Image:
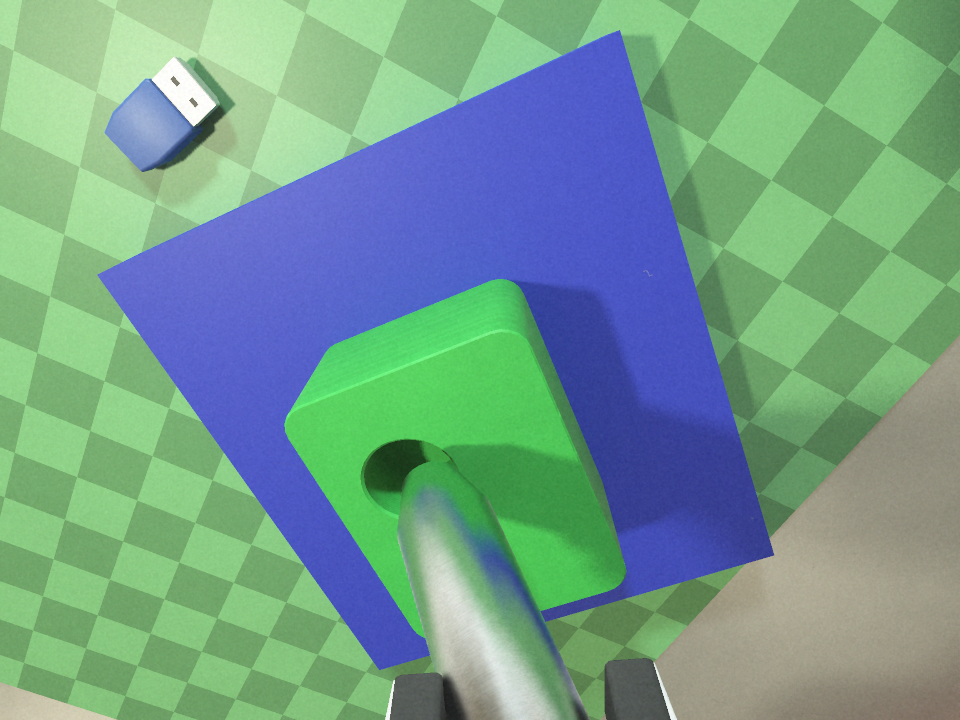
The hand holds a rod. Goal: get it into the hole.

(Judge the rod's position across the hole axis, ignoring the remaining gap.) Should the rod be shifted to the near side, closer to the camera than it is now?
No

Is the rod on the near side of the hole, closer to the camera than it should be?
Yes

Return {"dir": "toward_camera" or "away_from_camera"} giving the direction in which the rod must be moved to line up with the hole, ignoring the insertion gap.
{"dir": "away_from_camera"}

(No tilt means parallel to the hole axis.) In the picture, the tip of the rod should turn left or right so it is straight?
right

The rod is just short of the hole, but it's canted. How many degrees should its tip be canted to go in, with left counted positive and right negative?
-21°

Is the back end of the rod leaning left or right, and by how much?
Right, 21°

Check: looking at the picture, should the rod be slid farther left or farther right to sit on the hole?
Farther left

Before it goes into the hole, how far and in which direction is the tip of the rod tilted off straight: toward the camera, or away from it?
6° toward the camera

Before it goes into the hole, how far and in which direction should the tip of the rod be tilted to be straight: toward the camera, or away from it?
6° away from the camera
